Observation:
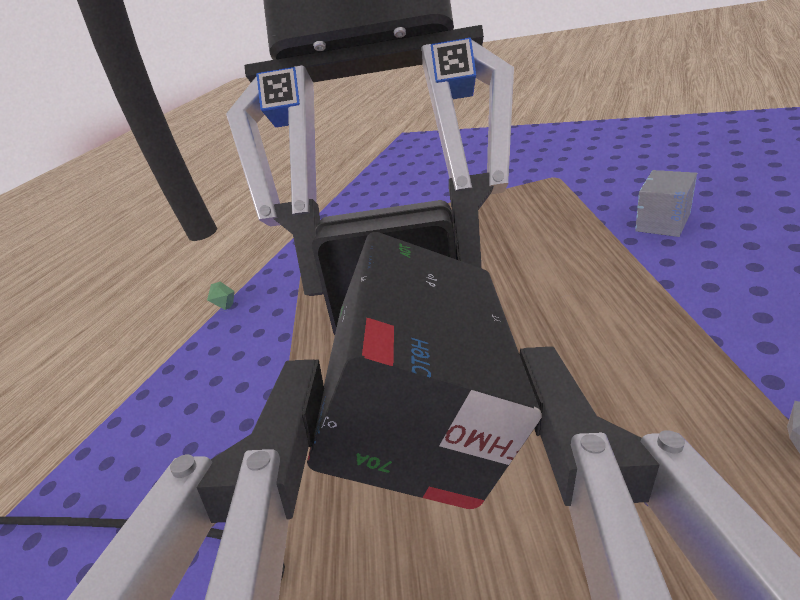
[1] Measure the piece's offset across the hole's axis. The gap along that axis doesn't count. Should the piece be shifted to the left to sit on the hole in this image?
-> Yes
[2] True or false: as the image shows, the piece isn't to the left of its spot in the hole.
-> True
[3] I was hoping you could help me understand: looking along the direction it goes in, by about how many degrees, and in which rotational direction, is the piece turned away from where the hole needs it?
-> 29° clockwise
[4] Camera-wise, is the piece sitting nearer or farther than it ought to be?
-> nearer
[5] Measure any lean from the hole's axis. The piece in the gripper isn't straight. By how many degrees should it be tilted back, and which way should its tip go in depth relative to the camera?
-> 3°, tip away from the camera
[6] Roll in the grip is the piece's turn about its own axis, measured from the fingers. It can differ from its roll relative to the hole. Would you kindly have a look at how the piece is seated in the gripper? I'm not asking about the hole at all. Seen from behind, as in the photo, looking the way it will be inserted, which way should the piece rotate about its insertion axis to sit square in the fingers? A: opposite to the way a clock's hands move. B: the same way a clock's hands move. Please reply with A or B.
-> A
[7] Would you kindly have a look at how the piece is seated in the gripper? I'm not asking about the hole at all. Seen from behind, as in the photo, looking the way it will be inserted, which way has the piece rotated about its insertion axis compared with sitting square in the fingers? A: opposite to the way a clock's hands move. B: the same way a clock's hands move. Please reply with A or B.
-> B
